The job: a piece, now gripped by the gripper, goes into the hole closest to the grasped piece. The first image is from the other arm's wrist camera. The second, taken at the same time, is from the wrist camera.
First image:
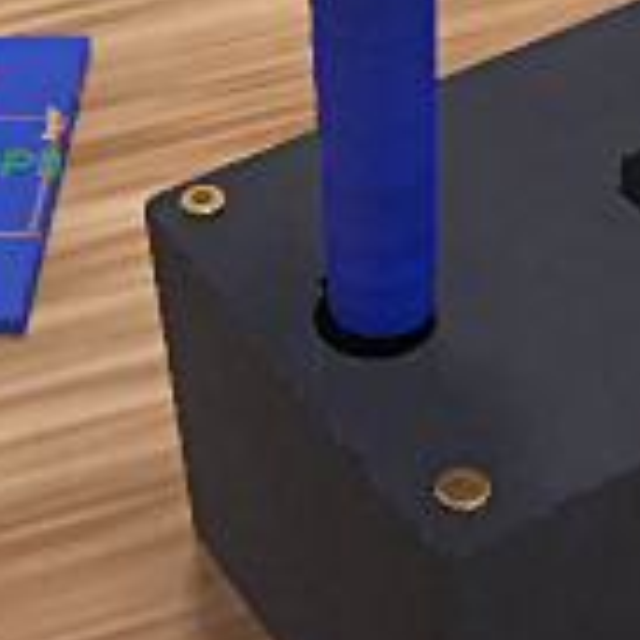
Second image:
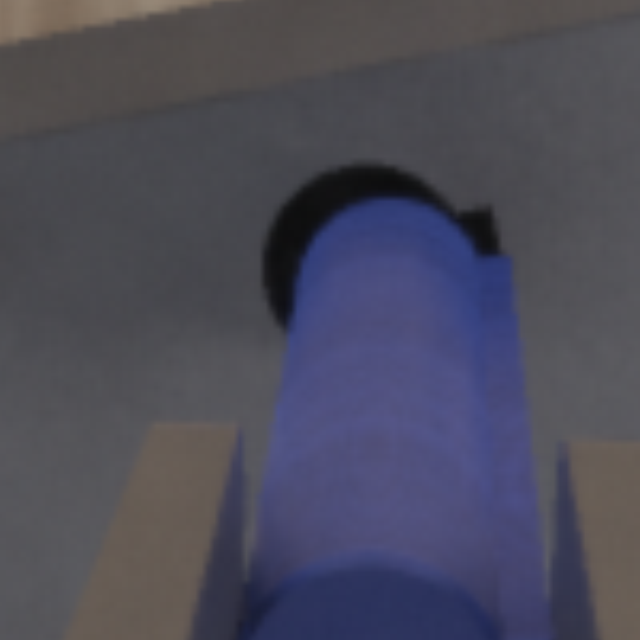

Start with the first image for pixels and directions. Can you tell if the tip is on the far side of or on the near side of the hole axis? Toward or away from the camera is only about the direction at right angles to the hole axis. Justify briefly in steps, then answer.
Tip at (381, 303), hole at (375, 316)
Gap along the axis ≈ 0.2 mm
Pushed straight in, it lands at (381, 304)
Its miss has a component of 11.9 px to the far side
Scale that way ≈ 6.83 px/mm
Offset = 11.9 / 6.83 = 1.7 mm
=> far side
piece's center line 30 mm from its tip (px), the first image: (374, 53)
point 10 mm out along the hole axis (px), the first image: (372, 240)
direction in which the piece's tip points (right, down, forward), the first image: [0.05, 0.69, 0.72]
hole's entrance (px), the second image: (366, 268)
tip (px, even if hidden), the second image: (391, 289)
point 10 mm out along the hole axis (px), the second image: (364, 300)
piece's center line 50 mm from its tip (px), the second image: (380, 488)
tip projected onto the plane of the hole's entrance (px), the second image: (391, 288)
